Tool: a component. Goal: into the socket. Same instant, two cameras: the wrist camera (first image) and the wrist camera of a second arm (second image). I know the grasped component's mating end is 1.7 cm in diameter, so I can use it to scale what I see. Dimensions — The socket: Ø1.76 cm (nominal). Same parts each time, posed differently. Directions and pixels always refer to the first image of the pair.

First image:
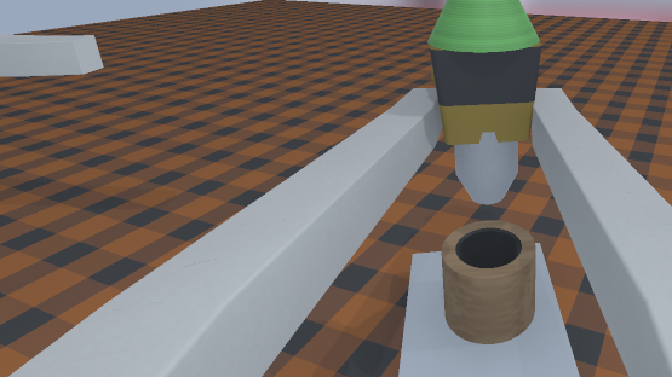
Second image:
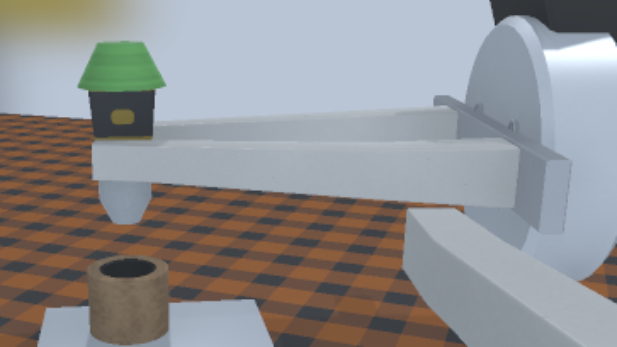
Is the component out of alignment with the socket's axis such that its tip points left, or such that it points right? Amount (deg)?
0°
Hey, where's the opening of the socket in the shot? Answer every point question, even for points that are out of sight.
[488, 246]
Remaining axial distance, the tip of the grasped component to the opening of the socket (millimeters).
16.5 mm

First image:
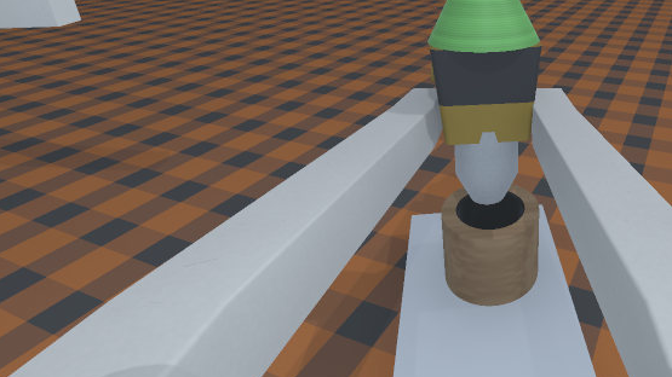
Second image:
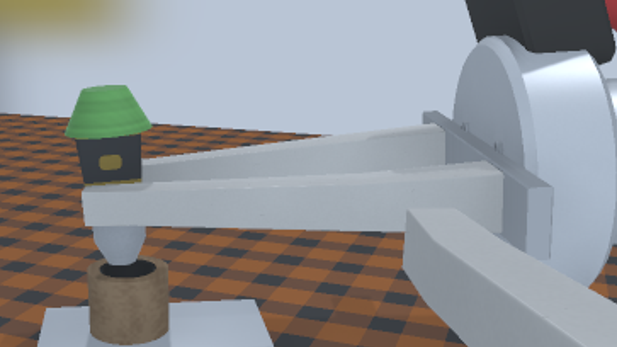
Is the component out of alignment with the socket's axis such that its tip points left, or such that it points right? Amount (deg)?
0°
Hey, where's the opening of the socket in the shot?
[490, 207]
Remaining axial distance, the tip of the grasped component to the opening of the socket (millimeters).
2.8 mm

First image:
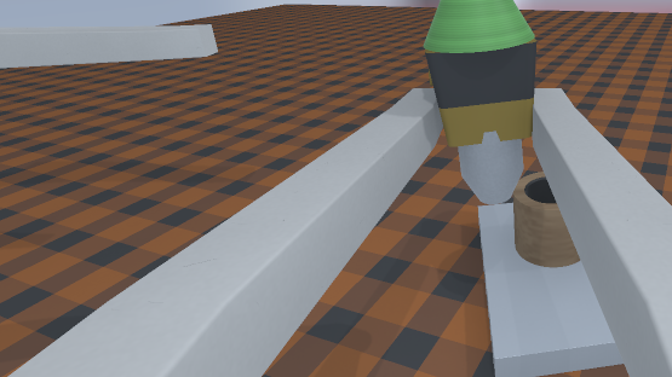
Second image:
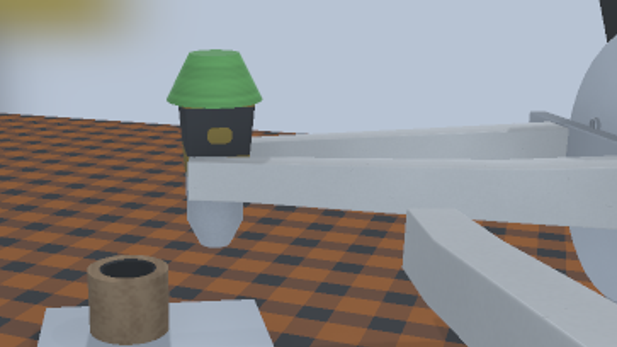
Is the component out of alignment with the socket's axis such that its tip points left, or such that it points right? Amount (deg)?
right, 3°
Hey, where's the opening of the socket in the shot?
[551, 189]
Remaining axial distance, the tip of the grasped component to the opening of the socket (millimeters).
15.0 mm

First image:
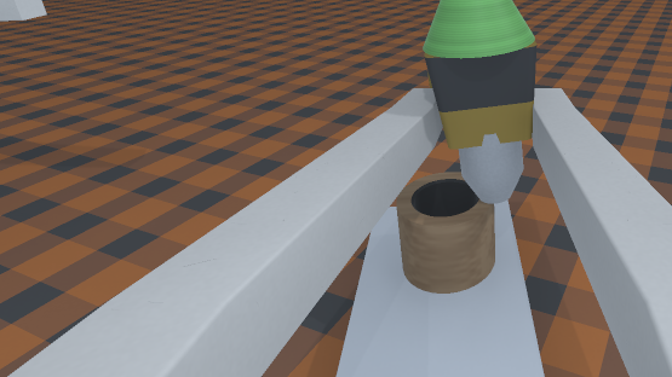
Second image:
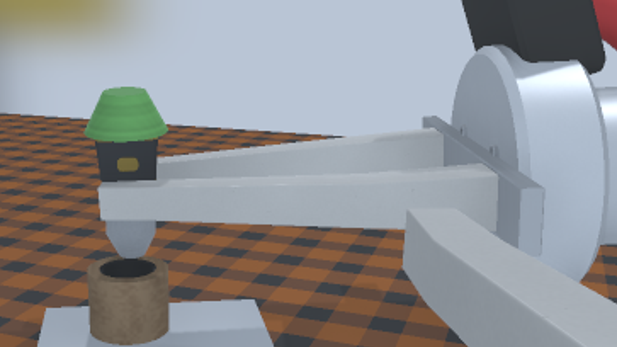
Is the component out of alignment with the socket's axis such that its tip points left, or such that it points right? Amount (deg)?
right, 4°
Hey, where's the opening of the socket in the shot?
[445, 196]
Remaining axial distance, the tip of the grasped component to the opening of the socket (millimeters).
0.5 mm

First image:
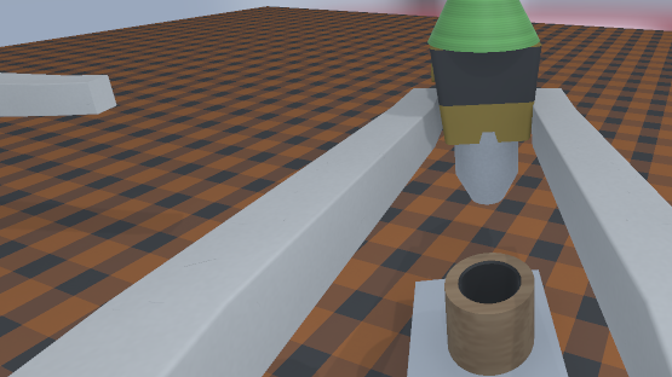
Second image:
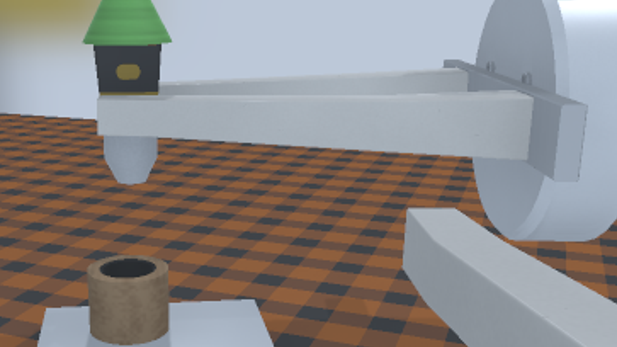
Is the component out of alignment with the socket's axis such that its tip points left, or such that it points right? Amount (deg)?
0°
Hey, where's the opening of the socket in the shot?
[489, 280]
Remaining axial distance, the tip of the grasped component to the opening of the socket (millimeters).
29.9 mm

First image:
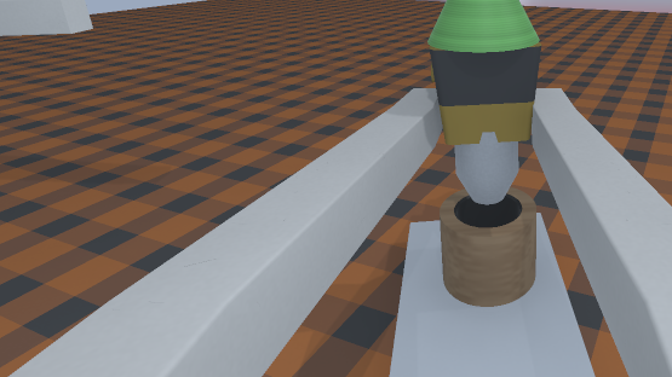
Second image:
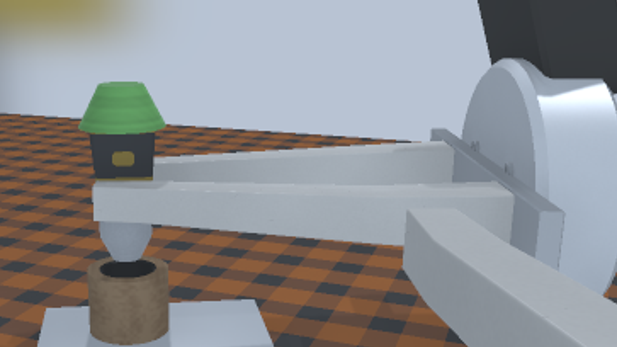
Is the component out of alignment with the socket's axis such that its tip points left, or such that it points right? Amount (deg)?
0°
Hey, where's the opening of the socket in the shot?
[488, 208]
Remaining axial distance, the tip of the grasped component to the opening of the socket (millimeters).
3.8 mm
